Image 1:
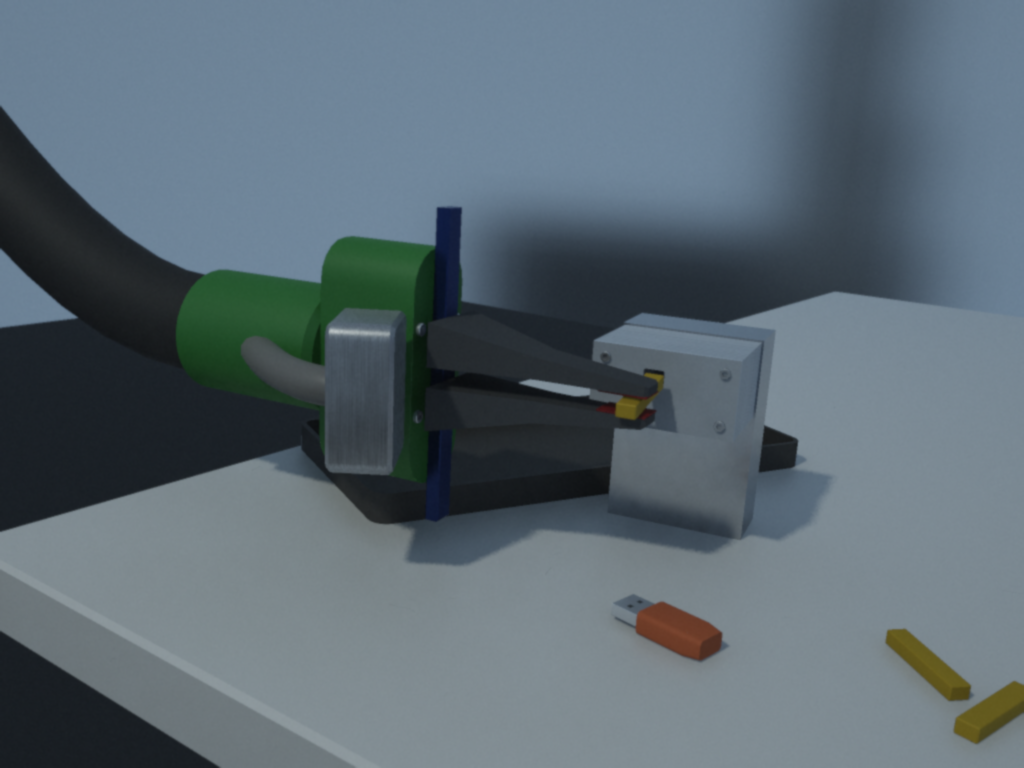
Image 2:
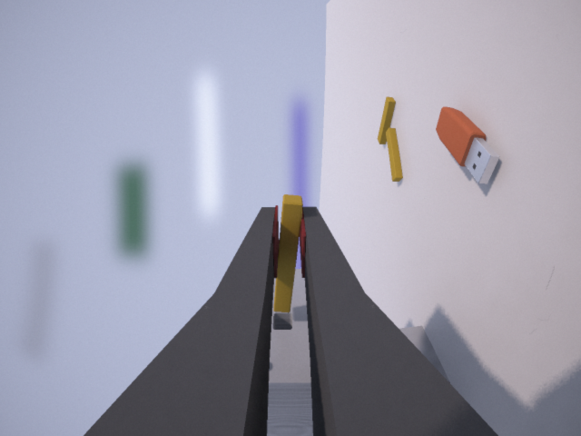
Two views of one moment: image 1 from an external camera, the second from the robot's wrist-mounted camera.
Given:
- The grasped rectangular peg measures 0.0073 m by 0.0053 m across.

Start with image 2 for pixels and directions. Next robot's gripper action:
Tilt the grasped rectangular peg's tail end 5.6 degrees to the left, pivoting on its tip. Shift the grasped rectangular peg 2 mm toward the viewer. Then slide it straight in.
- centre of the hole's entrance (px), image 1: (653, 377)
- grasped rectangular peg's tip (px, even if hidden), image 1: (654, 380)
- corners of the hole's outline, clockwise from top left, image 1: (643, 368), (664, 371), (663, 387), (642, 384)
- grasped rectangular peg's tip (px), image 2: (281, 305)
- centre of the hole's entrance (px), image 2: (282, 321)
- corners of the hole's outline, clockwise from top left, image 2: (273, 312), (292, 312), (292, 329), (272, 329)
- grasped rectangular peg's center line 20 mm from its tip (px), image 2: (287, 253)
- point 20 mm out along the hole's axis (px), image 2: (281, 271)
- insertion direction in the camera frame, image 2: [0.01, 0.92, 0.38]
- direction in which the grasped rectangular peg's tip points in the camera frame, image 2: [-0.09, 0.92, 0.38]
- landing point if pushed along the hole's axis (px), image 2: (282, 317)
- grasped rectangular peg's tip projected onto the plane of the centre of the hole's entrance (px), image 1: (658, 377)
